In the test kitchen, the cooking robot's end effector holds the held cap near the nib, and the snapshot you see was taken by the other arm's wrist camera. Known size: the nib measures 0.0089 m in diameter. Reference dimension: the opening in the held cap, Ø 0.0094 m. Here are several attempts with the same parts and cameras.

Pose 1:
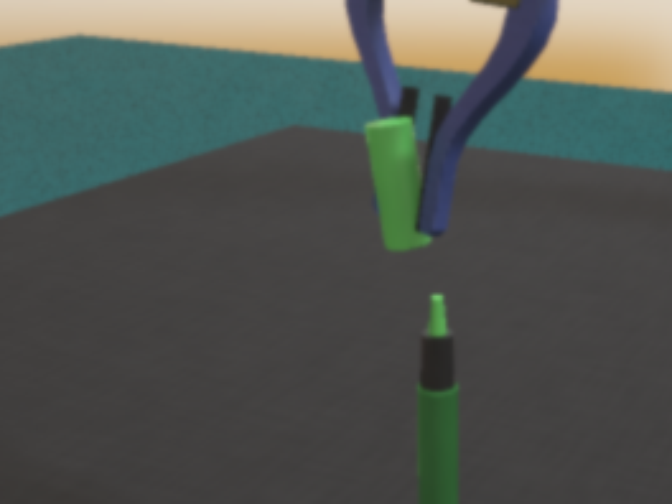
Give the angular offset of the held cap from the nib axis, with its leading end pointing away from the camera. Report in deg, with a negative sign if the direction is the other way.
-3

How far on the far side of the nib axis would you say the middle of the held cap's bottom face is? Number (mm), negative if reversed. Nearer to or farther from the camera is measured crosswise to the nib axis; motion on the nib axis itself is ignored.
0.8

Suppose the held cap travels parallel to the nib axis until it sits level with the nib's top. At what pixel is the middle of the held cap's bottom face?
x=409, y=296

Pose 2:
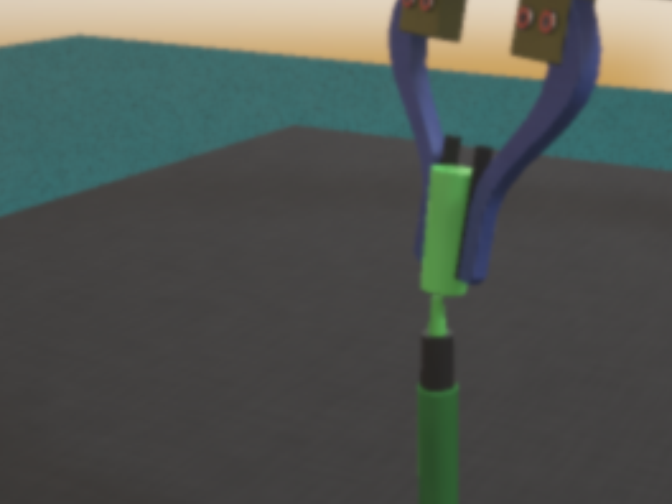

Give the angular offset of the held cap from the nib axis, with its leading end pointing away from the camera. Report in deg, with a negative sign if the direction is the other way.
-5

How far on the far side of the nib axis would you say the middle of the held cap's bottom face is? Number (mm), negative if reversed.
-1.9

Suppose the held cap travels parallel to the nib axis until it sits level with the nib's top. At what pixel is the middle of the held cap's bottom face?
x=443, y=299

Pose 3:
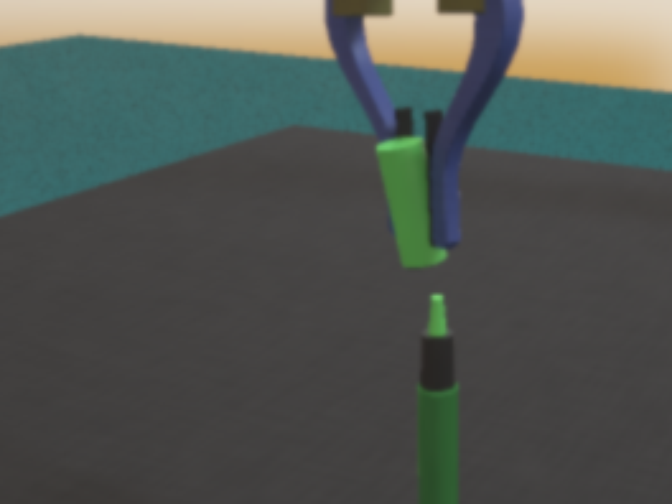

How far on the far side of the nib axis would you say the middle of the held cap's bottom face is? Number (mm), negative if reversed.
3.1

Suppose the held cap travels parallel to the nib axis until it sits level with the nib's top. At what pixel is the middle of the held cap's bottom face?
x=424, y=292
